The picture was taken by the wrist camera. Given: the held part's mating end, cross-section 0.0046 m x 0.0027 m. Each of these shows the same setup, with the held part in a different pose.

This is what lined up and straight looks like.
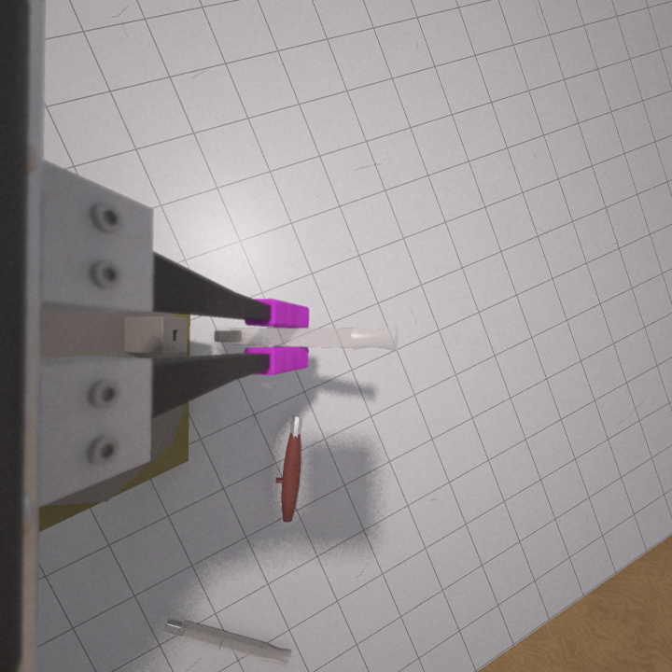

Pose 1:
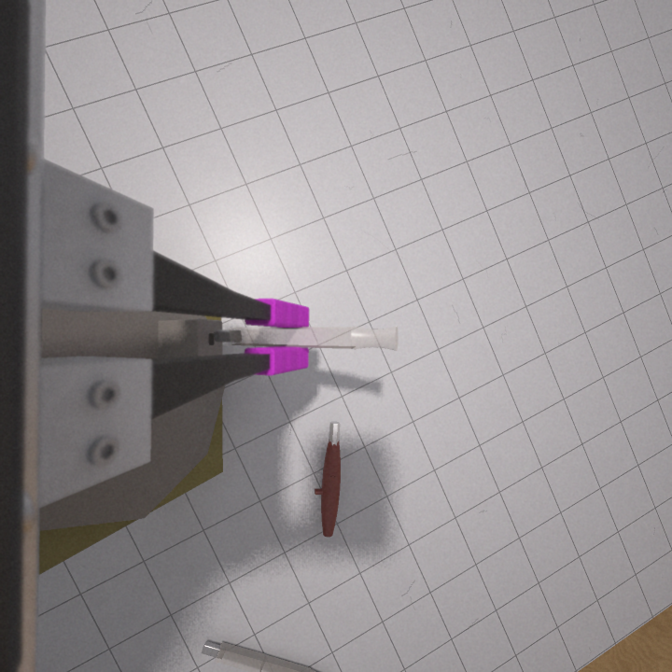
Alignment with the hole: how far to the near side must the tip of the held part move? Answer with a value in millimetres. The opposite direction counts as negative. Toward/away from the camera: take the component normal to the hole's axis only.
2.5
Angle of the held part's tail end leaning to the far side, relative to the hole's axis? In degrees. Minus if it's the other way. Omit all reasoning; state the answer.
3

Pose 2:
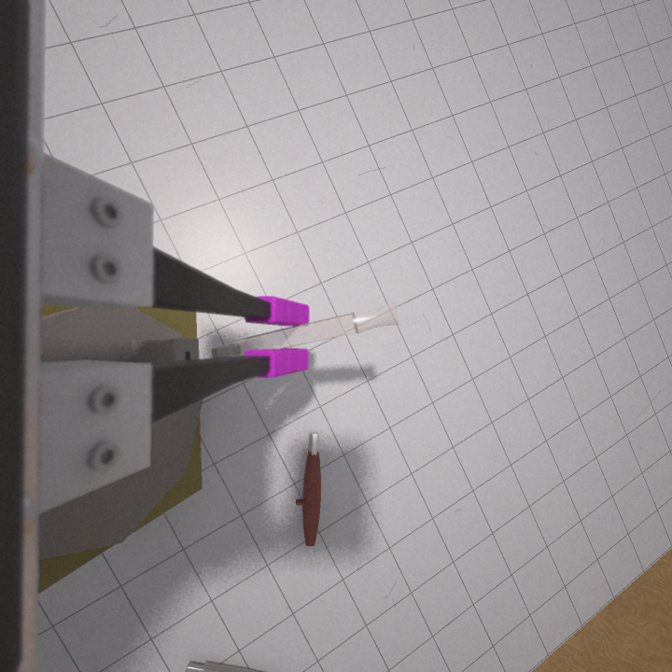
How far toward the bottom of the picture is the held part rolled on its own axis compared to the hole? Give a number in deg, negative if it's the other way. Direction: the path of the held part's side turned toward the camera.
0
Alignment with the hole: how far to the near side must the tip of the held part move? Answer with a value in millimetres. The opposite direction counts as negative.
2.1
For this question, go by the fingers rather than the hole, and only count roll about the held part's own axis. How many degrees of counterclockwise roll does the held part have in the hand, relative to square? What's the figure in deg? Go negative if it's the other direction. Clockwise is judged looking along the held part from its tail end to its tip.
-1
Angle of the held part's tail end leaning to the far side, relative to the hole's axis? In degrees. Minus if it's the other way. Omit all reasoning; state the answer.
4
